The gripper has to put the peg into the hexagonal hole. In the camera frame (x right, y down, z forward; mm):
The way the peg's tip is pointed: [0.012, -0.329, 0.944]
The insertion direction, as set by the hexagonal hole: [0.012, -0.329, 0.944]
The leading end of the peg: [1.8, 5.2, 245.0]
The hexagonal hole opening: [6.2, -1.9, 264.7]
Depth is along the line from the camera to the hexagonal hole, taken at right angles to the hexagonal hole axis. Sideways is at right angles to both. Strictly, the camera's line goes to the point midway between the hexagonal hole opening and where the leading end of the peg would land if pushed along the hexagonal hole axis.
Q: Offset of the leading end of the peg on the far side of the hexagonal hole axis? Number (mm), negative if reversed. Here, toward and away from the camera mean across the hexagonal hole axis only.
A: 0.1
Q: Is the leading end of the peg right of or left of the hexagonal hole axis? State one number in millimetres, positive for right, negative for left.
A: -4.2
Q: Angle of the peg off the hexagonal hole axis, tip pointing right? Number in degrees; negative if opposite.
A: 0.0
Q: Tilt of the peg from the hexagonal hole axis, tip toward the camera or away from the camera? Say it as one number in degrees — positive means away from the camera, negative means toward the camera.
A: 0.0
